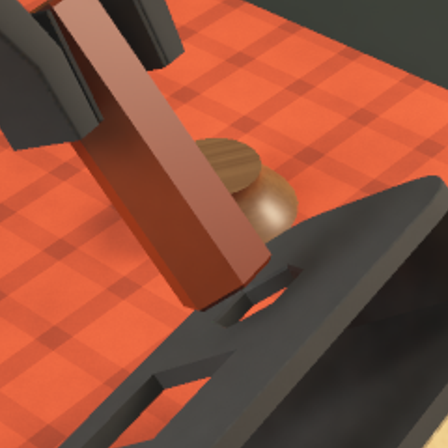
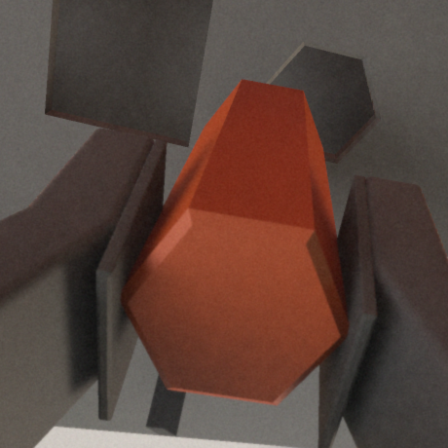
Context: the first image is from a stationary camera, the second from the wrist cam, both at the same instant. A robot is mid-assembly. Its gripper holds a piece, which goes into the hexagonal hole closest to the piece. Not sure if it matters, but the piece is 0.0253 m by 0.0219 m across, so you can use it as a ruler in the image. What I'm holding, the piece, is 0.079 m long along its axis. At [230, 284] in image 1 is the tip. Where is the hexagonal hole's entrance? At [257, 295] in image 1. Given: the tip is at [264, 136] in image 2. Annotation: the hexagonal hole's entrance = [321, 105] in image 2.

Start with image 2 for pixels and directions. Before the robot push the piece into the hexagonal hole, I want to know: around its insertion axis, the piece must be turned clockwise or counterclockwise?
Clockwise
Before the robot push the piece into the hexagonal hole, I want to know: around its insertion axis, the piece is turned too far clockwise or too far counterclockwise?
Too far counterclockwise
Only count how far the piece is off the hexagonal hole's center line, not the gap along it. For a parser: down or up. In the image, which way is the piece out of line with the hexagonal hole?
down
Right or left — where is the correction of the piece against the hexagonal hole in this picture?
Right
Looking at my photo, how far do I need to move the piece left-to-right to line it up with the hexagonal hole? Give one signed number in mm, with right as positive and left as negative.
+12.3 mm
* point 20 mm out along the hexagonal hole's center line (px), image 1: [211, 230]
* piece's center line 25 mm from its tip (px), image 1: [171, 199]
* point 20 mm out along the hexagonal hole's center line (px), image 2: [325, 125]
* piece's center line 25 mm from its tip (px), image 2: [258, 170]
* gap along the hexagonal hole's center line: 9.2 mm
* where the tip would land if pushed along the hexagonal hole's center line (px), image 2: [265, 126]
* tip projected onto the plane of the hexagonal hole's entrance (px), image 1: [251, 315]
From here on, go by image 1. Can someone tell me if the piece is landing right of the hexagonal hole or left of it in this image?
It's landing left of it.
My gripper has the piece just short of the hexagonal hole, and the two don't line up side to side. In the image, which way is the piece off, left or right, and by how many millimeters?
Left, 3.8 mm
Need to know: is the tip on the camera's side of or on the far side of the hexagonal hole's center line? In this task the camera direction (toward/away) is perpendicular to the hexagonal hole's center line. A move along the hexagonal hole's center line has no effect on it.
camera's side
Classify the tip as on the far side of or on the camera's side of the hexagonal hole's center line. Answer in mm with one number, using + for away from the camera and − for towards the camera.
-12.6
